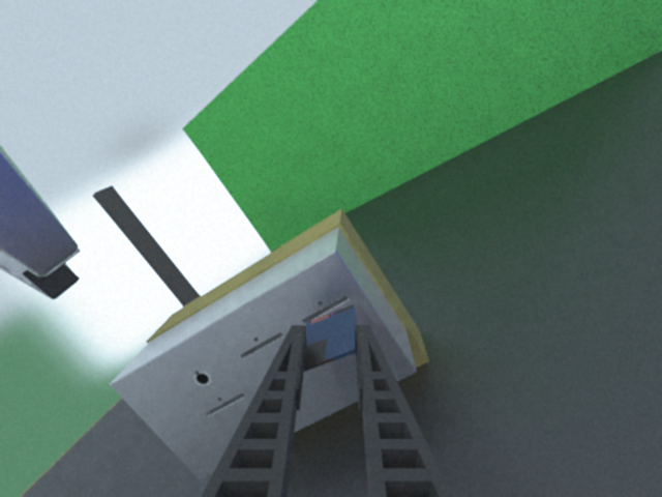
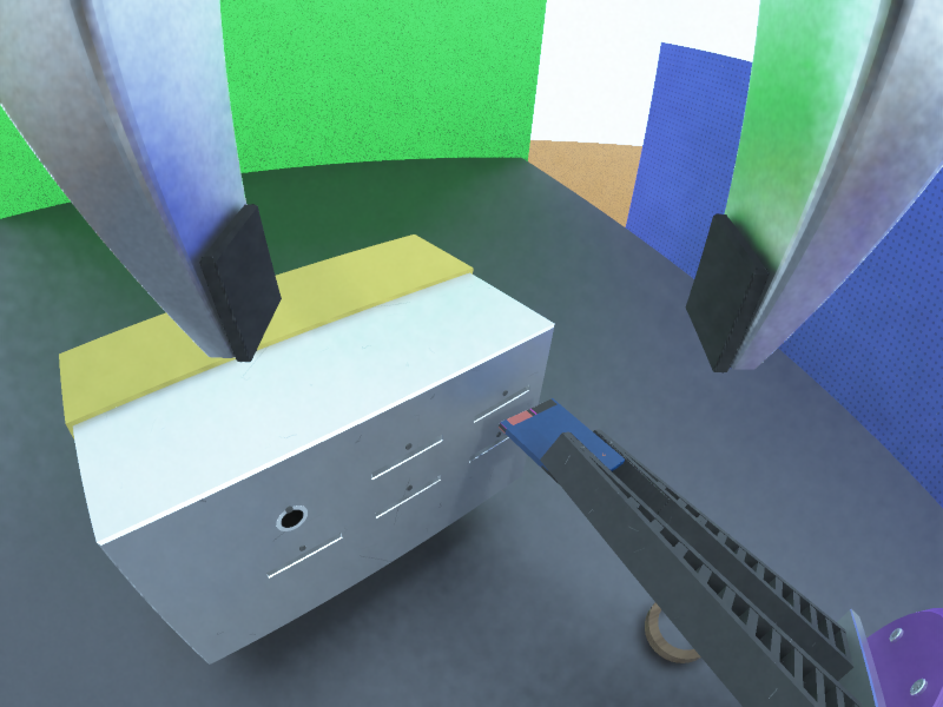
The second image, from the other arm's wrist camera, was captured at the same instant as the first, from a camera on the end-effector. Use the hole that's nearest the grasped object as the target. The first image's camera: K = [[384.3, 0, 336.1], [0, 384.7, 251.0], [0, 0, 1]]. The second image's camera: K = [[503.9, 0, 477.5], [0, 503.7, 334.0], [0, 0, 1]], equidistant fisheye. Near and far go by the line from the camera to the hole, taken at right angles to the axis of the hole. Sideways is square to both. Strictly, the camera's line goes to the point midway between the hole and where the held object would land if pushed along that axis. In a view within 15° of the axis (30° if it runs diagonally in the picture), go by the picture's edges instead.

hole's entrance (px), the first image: (325, 310)
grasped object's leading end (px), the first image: (331, 314)
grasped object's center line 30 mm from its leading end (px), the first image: (326, 358)
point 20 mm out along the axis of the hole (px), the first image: (321, 332)
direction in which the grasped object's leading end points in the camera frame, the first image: [0.04, -0.39, 0.92]
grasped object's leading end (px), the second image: (526, 411)
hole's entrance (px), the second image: (503, 402)
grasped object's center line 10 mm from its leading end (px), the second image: (548, 431)
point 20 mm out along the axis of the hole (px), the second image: (550, 438)
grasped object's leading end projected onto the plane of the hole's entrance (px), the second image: (510, 399)
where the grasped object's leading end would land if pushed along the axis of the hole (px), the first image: (332, 307)

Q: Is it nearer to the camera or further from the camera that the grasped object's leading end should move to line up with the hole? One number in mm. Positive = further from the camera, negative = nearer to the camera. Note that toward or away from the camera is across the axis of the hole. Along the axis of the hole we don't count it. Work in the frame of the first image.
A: 1.7

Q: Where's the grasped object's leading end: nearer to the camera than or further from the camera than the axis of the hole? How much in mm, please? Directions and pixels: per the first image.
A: nearer, 1.7 mm

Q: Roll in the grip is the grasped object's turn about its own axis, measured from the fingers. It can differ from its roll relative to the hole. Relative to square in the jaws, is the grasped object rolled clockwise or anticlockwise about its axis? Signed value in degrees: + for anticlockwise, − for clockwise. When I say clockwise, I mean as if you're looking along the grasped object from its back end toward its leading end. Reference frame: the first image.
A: 26

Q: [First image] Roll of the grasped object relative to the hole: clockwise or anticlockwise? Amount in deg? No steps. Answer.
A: clockwise, 7°

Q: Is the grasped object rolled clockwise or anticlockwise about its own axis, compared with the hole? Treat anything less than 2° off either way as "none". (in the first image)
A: clockwise

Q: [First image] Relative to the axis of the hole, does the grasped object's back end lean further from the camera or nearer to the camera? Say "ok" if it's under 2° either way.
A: further

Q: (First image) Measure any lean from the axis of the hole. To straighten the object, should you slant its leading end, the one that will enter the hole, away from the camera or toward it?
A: away

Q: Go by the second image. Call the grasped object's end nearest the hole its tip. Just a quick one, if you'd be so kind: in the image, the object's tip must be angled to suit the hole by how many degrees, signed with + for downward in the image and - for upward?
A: +4°
